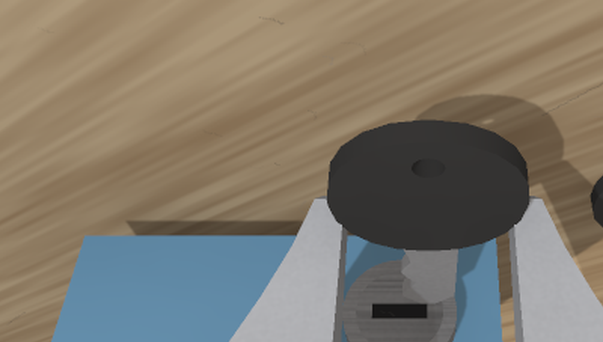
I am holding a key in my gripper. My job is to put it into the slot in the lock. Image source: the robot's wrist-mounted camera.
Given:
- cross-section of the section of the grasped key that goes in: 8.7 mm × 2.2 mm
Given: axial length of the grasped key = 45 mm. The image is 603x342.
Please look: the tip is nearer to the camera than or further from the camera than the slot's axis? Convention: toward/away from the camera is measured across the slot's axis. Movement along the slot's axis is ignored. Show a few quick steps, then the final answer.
Tip at (428,297), slot at (399,311)
Gap along the axis ≈ 1.9 mm
Pushed straight in, it lands at (428,301)
Its miss has a component of 8.2 px further from the camera
Scale that way ≈ 5.52 px/mm
Offset = 8.2 / 5.52 = 1.5 mm
Final answer: further
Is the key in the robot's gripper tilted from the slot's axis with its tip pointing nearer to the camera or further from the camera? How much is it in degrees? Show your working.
Tip at (428,297)
30 mm back along its center line: (428,201)
If it were straight, that would be at (427,202)
The difference has a component of 1.0 px further from the camera
At about 6.46 px/mm, that's 1.0 / 6.46 = 0.2 mm
Its back end leans asin(0.2 / 30) = 0° that way
Final answer: 0 degrees
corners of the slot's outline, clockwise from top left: (372,303), (427,303), (427,319), (371,319)
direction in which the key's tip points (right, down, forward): [0.00, 0.56, 0.83]
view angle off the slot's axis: 23 degrees
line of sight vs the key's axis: 24 degrees
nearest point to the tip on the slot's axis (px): (399,306)
